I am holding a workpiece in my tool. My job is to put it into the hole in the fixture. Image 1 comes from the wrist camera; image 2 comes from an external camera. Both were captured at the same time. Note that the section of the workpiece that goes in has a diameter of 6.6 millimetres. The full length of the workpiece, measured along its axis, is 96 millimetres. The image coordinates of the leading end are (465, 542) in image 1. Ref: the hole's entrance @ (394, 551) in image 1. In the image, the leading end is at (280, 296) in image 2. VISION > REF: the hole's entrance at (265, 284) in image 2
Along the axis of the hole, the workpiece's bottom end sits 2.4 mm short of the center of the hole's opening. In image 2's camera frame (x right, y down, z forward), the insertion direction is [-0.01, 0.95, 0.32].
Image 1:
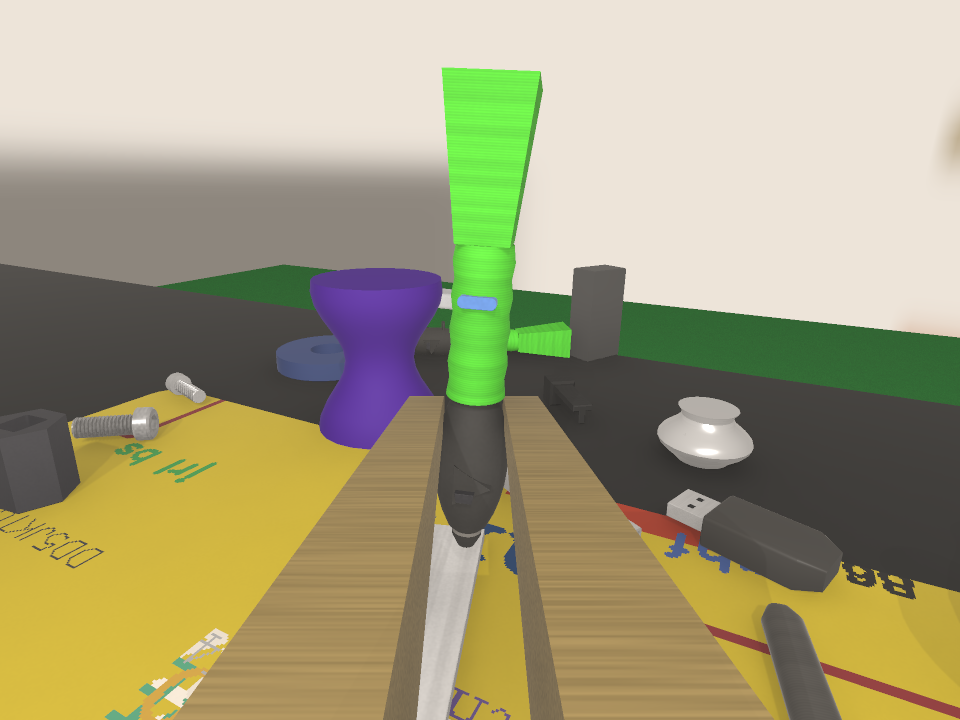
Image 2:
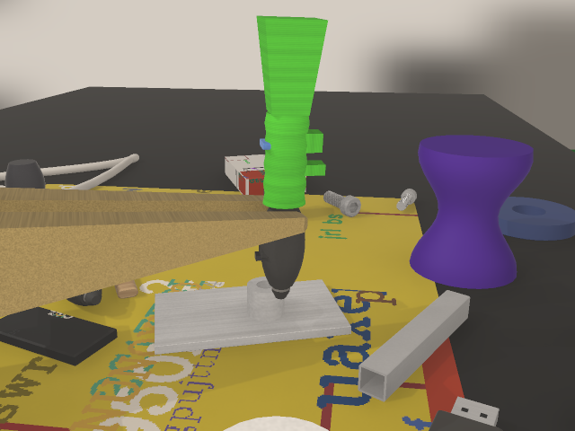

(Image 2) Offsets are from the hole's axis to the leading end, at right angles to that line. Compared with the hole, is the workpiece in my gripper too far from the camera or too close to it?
It's too close to the camera.
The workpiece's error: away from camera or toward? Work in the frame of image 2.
Toward the camera.
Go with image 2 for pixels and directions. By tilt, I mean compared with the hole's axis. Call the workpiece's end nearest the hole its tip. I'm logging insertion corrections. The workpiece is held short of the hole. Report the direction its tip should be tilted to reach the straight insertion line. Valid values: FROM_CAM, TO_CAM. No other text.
TO_CAM
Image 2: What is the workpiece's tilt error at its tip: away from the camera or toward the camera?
The tip is off by 2° away from the camera.
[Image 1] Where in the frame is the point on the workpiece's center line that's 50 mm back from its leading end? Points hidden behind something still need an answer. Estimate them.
(479, 329)
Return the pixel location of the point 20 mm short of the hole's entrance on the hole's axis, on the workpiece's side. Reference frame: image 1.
(391, 473)
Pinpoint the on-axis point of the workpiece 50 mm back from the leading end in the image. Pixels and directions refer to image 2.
(285, 164)
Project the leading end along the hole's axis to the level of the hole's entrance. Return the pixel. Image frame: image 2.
(280, 302)
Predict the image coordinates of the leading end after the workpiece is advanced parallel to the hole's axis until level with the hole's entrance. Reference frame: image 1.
(465, 551)
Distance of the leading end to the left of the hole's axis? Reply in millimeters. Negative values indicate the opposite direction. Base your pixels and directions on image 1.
-16
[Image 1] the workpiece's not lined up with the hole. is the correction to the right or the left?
to the left
